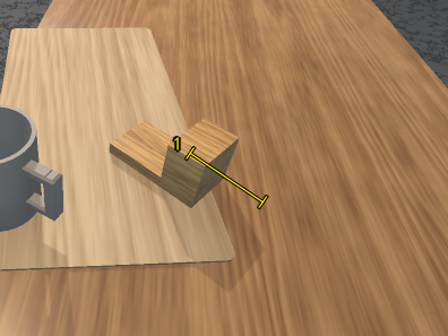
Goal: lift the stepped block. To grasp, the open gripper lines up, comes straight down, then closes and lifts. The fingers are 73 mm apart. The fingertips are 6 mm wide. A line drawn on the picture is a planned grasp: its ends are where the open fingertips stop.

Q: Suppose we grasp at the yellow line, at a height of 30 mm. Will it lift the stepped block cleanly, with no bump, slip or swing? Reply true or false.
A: false
